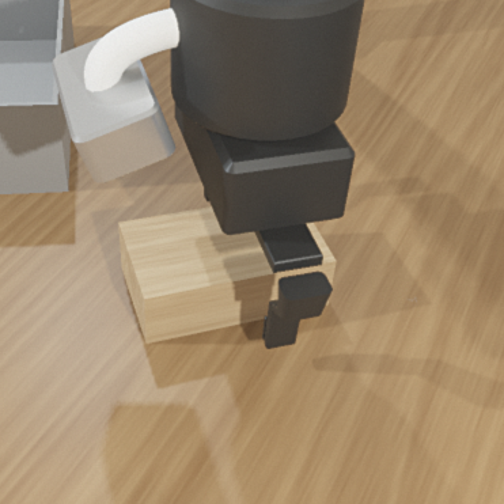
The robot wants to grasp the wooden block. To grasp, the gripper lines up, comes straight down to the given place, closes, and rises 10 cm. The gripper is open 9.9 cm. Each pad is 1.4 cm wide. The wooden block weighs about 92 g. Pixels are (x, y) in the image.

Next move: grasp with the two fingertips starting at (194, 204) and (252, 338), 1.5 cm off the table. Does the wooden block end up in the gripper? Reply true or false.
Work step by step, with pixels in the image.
Way in: clear.
The fingers overlap it by 1.6 cm from their tips.
Width at the pads: 5.3 cm
Once gripped, the pads press on it head-on.
Weight: about 92 g
Center of mass: (224, 264), 0.2 cm horizontally from the middle of where it's gripped
The pads can hold that.
Answer: true
